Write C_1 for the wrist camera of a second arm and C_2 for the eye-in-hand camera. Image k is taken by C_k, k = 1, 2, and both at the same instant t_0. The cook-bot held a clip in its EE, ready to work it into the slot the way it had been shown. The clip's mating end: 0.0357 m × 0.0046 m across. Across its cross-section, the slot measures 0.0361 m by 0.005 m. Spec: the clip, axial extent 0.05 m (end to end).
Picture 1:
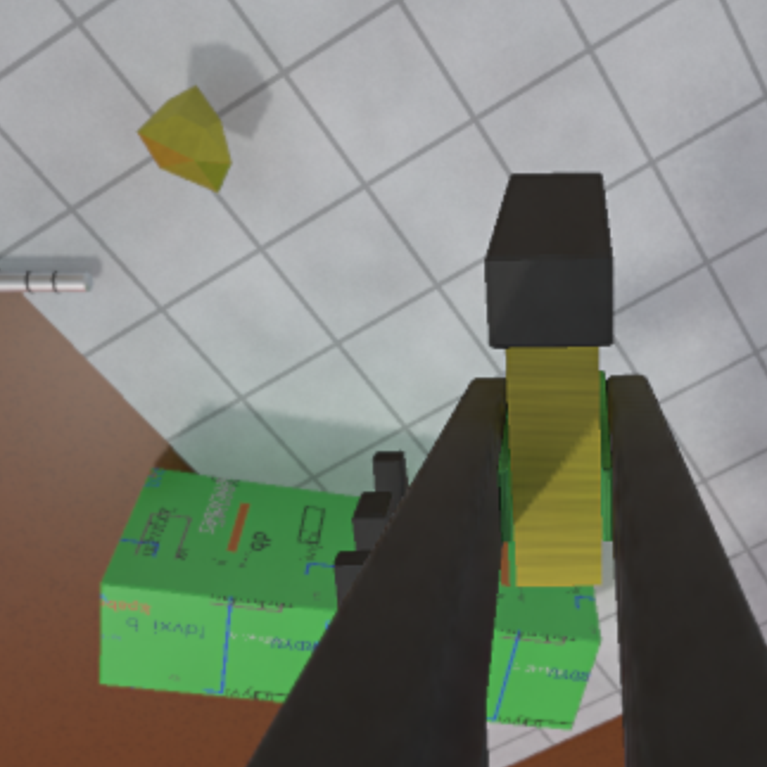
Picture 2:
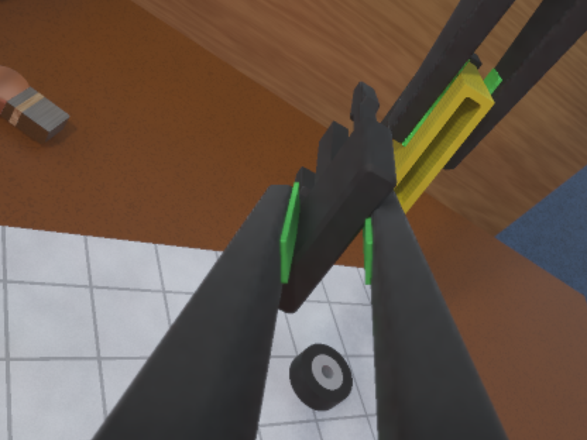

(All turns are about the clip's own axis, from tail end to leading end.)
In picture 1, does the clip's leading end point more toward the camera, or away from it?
Toward

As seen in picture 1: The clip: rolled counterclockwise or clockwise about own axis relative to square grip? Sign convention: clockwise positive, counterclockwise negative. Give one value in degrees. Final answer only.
-32
